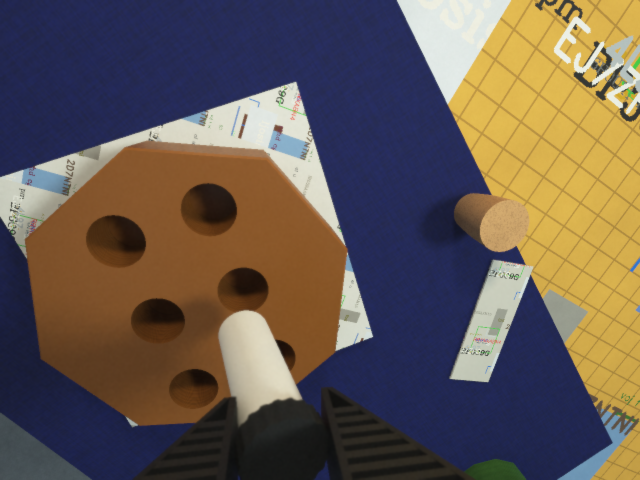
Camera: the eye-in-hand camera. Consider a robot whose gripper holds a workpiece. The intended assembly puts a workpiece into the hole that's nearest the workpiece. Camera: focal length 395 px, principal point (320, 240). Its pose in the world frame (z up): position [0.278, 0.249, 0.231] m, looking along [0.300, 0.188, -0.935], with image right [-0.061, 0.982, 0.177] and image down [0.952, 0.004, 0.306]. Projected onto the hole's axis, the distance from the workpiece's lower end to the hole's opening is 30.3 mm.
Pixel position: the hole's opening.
(243, 290)
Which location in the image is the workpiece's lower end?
(243, 331)
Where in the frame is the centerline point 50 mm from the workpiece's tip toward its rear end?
(270, 411)
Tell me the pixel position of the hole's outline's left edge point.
(217, 291)
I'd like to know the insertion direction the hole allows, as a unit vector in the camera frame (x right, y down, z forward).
[-0.18, -0.31, 0.94]
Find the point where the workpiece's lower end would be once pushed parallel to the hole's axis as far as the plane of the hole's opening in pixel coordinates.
(243, 300)
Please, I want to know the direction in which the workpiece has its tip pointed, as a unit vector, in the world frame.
[0.01, -0.17, -0.99]
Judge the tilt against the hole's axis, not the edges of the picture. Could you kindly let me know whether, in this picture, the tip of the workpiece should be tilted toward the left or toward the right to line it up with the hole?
The tip should be tilted toward the right.
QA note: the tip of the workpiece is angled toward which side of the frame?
Left
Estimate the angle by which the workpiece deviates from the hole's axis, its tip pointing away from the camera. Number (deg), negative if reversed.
0.8
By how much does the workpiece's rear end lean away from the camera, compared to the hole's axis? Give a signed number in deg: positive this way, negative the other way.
-0.8
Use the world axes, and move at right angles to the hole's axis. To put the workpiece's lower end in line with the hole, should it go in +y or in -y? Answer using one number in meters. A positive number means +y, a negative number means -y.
0.000
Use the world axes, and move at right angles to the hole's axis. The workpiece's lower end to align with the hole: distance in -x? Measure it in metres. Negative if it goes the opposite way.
0.005
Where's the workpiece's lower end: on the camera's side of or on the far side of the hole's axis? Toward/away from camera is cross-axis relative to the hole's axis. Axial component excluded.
far side
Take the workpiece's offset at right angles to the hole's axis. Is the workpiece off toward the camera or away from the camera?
away from the camera
